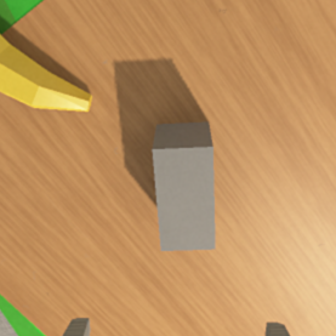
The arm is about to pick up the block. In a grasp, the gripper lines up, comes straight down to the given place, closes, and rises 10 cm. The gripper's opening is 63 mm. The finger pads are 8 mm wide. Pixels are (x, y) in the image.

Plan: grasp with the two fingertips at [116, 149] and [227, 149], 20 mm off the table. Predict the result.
It's held firmly, and lifts cleanly.
